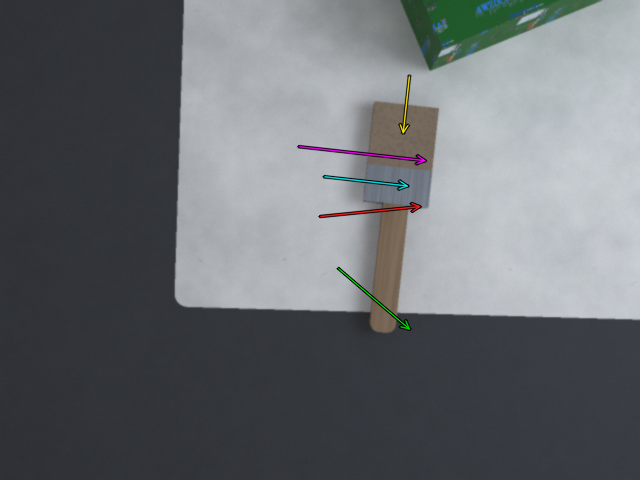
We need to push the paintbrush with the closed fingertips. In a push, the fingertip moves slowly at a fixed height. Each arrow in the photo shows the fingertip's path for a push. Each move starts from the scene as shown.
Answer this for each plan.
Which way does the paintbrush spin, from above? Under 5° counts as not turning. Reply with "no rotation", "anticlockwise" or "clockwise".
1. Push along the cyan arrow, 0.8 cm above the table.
clockwise
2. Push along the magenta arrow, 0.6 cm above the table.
clockwise
